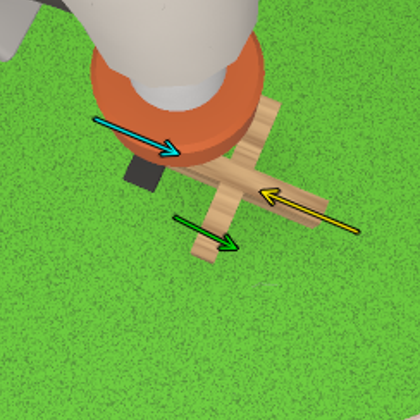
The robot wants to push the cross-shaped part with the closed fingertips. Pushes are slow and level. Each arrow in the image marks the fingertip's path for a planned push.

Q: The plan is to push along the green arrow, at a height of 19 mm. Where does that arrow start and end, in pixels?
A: From [175, 217] to [235, 248]

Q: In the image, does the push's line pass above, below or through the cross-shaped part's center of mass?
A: Below it

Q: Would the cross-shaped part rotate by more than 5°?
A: Yes.
